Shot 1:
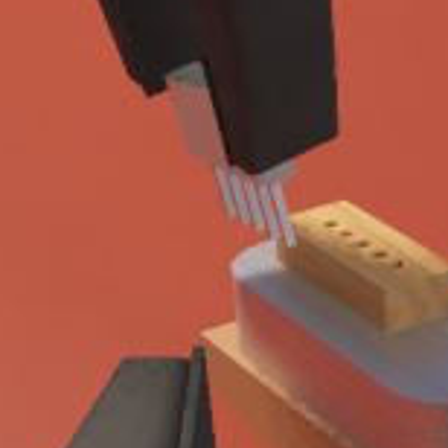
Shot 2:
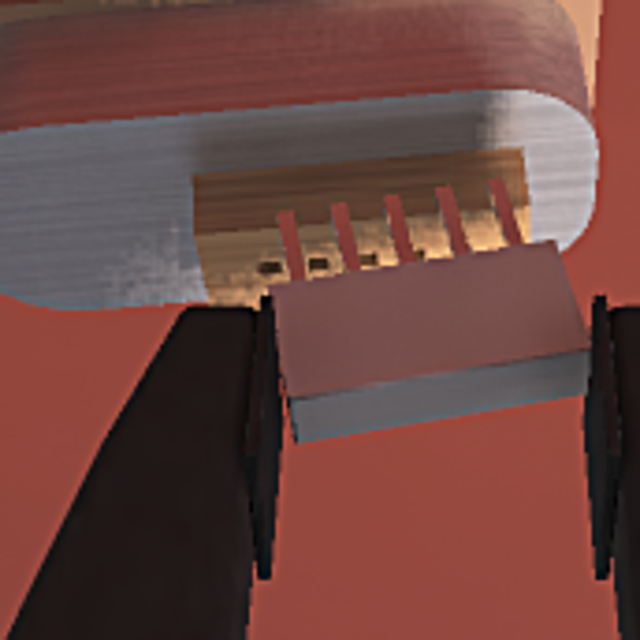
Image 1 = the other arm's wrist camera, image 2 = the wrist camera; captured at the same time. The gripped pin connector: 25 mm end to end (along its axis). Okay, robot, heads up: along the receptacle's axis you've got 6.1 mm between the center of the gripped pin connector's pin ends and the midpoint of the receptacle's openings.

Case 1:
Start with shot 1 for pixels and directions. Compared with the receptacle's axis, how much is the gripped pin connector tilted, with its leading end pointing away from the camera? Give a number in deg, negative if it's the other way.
-1
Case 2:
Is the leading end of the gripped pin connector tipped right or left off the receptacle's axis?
right
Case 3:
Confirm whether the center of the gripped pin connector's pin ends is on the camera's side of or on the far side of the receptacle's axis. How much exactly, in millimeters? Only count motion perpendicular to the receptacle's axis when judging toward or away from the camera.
camera's side, 6.4 mm
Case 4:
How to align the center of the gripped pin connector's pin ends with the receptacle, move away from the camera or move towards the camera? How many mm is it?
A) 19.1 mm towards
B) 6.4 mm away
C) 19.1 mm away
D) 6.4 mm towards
B
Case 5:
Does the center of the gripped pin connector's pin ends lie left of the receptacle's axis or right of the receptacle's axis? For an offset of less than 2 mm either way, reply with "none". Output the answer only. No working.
left
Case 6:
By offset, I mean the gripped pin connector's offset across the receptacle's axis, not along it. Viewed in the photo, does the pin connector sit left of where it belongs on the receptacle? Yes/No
Yes
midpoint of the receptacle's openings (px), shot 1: (363, 242)
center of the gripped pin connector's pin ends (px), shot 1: (259, 229)
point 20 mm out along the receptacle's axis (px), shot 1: (359, 129)
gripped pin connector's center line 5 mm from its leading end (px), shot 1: (251, 201)
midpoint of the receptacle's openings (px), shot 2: (366, 261)
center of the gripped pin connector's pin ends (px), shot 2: (390, 200)
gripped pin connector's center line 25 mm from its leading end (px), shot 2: (442, 394)
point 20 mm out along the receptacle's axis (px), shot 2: (380, 424)
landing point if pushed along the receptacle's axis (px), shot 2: (386, 150)
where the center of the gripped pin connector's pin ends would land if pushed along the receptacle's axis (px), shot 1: (262, 264)
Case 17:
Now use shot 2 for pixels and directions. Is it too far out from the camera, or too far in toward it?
Too far in toward the camera, 17.8 mm.
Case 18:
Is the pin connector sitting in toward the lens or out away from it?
in
